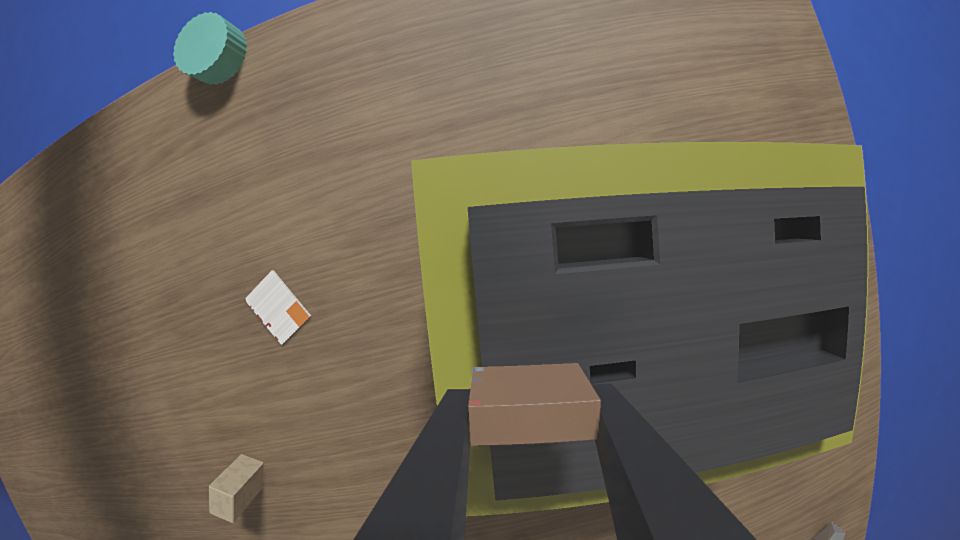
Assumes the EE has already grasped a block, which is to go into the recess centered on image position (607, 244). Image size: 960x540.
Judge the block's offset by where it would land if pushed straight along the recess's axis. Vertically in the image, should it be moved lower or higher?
Higher

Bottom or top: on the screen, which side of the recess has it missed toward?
bottom

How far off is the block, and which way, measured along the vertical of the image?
28.3 mm toward the bottom

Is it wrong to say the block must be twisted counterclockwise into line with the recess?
No

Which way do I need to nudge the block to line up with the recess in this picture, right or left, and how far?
Right, 20.8 mm

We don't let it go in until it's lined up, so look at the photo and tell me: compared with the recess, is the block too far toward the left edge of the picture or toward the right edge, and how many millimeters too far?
Toward the left edge, 20.8 mm
